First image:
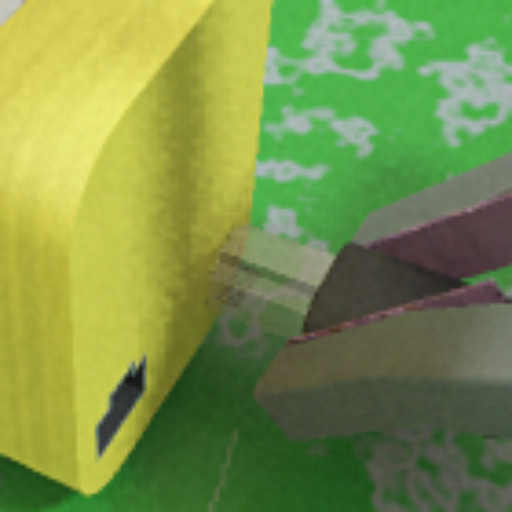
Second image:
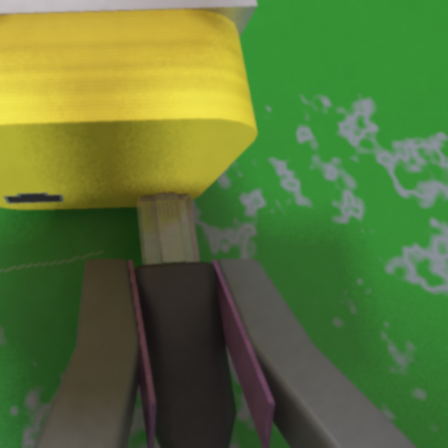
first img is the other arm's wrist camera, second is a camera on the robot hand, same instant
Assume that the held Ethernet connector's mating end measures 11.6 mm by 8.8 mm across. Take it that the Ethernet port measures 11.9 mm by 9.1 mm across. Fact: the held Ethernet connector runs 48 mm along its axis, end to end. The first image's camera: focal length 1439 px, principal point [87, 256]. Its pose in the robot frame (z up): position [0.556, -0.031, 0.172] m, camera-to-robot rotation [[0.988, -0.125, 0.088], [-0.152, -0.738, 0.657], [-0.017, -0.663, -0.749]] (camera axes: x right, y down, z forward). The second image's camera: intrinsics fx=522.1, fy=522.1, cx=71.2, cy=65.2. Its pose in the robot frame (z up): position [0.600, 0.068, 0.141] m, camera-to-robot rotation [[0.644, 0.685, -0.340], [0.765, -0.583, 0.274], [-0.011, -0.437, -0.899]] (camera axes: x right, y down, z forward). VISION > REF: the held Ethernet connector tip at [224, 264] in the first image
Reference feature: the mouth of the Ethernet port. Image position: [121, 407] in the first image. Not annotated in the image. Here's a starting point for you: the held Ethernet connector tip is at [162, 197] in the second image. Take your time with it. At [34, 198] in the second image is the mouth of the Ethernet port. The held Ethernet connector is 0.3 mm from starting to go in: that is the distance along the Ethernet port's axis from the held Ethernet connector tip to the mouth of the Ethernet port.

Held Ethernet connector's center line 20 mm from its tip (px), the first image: [357, 314]
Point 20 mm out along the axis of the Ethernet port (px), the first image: [261, 471]
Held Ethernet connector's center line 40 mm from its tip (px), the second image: [187, 399]
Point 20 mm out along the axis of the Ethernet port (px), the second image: [33, 293]
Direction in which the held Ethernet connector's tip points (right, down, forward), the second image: [-0.05, -0.89, 0.45]
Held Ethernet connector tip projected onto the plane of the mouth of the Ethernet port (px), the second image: [162, 196]
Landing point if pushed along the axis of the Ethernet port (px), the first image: [222, 264]

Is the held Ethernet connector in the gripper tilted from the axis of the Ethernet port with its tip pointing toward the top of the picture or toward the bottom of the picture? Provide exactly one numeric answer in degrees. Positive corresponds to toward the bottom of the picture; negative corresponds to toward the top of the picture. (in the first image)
1

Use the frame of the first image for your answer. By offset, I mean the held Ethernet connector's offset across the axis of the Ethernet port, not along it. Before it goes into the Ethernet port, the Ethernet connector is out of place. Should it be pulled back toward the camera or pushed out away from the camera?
Pulled back

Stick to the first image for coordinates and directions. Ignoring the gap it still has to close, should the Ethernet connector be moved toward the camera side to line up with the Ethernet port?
Yes

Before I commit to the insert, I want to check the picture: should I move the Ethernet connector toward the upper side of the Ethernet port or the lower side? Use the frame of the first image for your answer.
Move it toward the lower side in the picture.

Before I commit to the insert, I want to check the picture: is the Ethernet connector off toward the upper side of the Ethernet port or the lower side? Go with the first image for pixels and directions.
It's off toward the upper side in the picture.
